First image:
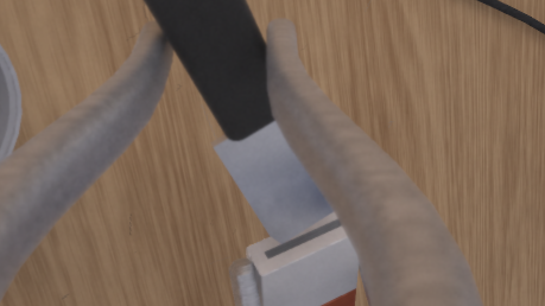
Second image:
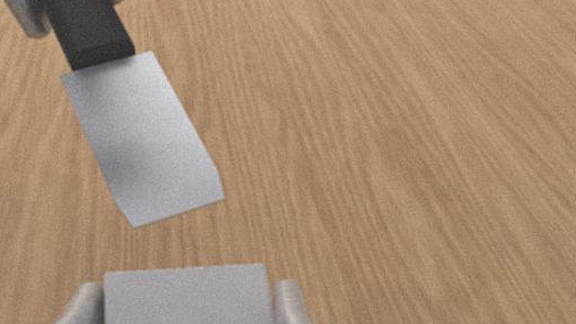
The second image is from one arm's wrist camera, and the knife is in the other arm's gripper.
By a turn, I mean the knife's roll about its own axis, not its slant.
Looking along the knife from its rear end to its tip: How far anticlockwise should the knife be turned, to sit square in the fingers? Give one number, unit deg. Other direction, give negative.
-26

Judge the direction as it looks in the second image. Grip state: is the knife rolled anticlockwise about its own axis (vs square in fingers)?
No

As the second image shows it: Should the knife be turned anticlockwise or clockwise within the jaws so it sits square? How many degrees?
Anticlockwise, 26°
